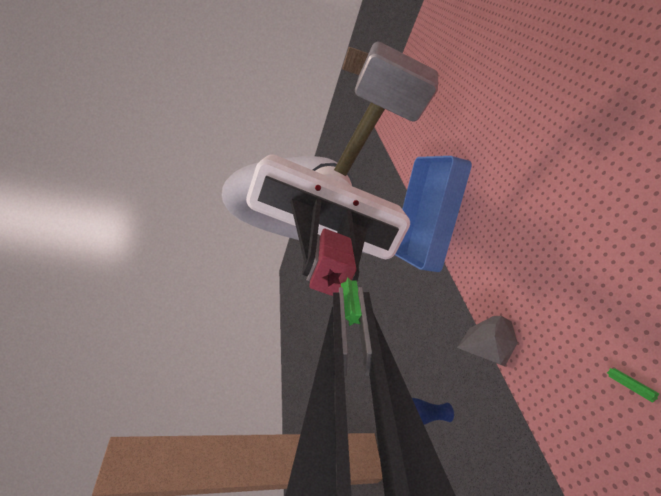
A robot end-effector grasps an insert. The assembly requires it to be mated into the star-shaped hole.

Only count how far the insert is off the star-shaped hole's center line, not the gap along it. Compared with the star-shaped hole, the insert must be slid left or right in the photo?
Left
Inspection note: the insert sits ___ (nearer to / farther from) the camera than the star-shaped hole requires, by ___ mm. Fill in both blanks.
Farther from, 4 mm
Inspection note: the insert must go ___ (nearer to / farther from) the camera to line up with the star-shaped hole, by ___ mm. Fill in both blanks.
Nearer to, 4 mm
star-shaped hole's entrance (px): (332, 278)
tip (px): (349, 284)
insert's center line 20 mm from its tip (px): (351, 304)
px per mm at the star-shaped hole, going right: 2.0
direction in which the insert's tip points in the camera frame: [-0.01, -0.39, 0.92]
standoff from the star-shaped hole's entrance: 0 mm
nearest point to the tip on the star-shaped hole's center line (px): (332, 278)
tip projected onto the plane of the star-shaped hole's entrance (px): (349, 283)
